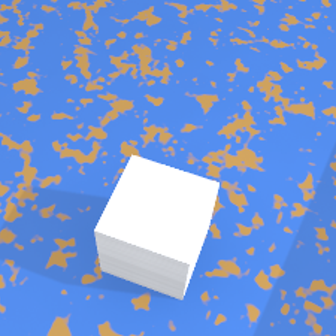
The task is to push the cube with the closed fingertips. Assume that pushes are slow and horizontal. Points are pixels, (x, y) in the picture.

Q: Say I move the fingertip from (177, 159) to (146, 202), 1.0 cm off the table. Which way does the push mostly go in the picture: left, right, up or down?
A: down

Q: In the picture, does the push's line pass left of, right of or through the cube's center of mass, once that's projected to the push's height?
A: Left of it

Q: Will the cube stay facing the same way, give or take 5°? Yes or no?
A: No
